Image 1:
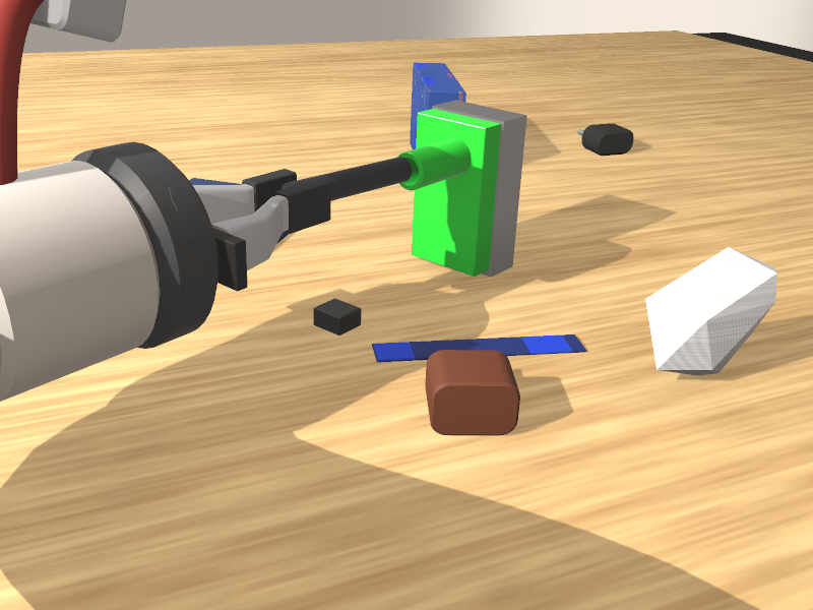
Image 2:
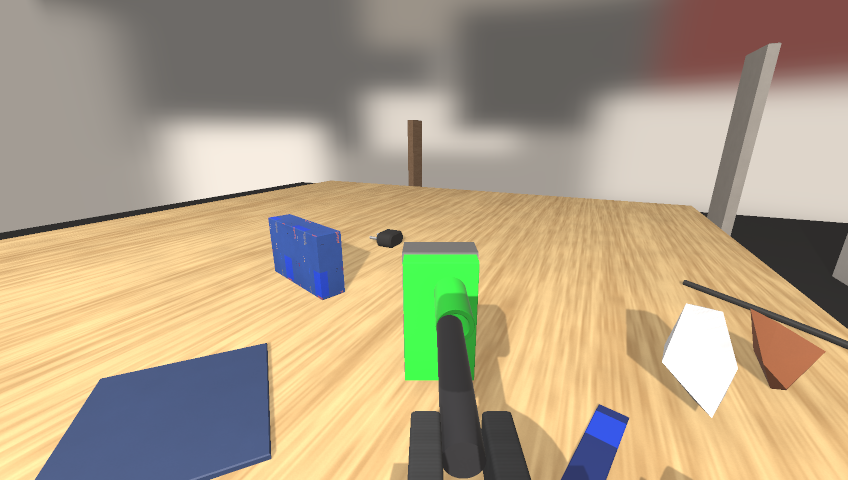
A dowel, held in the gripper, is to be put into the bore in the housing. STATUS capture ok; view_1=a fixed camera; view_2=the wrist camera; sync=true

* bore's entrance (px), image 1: [408, 171]
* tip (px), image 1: [401, 169]
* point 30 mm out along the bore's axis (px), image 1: [368, 183]
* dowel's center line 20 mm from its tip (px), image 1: [375, 175]
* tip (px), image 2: [449, 326]
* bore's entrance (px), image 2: [455, 326]
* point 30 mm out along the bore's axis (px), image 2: [461, 364]
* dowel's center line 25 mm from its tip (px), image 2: [452, 355]
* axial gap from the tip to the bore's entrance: 1.3 mm
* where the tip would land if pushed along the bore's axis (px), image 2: [449, 325]
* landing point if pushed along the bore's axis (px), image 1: [403, 168]
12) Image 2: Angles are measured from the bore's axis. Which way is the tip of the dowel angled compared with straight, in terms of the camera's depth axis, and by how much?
Away from the camera, 2.1°
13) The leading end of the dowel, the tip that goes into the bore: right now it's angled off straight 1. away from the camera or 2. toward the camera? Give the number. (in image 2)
1
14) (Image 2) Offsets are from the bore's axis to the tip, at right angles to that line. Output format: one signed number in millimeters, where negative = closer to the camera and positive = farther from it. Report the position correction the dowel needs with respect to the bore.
1.2
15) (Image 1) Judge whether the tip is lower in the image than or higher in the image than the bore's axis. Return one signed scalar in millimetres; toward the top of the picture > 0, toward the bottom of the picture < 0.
2.0
